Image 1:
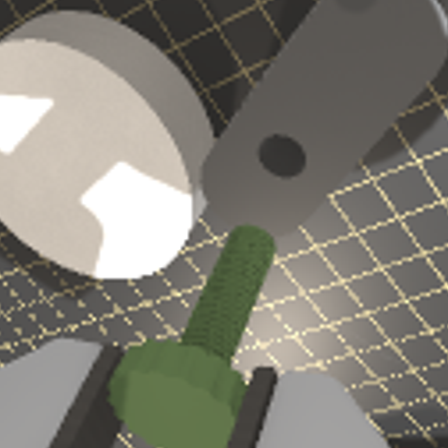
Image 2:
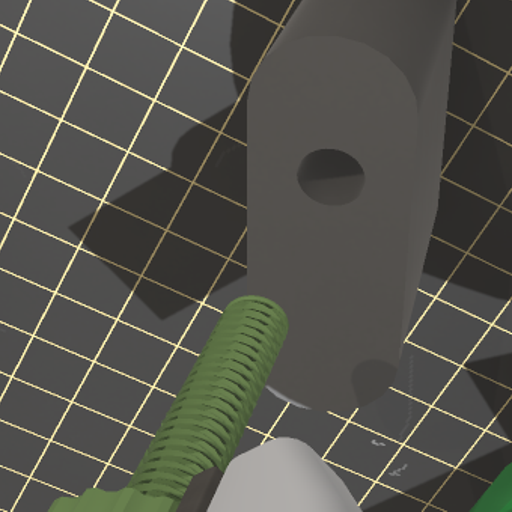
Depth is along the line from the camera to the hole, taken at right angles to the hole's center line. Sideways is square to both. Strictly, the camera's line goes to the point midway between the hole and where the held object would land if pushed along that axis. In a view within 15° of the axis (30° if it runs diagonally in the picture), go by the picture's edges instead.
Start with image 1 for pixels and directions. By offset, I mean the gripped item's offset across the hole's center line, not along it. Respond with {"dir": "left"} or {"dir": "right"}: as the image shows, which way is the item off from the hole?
{"dir": "right"}
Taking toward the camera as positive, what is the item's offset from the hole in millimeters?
1.1 mm
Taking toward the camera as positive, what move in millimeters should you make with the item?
-1.1 mm
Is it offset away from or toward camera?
Toward
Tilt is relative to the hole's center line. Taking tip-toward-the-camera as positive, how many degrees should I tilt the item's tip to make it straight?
-2 degrees
